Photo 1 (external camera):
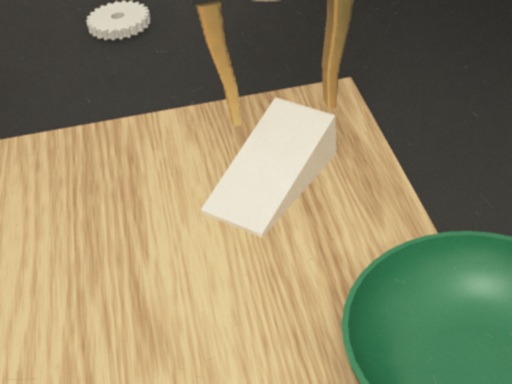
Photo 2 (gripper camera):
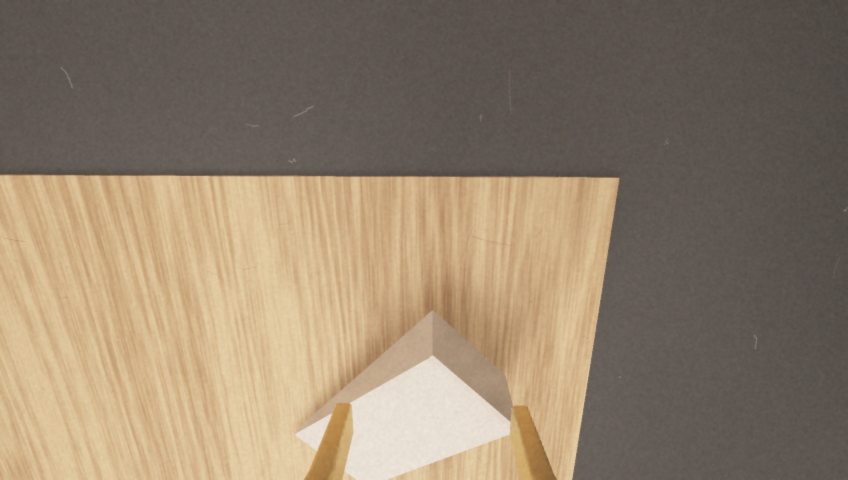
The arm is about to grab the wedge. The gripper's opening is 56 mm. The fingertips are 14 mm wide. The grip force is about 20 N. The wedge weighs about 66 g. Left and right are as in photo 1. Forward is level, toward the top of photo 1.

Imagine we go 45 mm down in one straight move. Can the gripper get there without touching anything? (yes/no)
no
